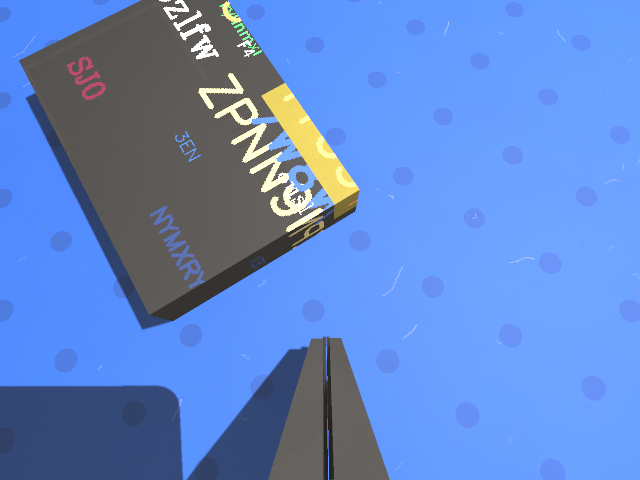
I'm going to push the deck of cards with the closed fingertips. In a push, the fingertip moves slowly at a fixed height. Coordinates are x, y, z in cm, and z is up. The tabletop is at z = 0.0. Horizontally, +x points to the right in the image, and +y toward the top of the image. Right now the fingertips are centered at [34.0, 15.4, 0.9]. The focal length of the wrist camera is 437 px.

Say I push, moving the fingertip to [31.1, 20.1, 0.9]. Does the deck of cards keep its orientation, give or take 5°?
Yes.
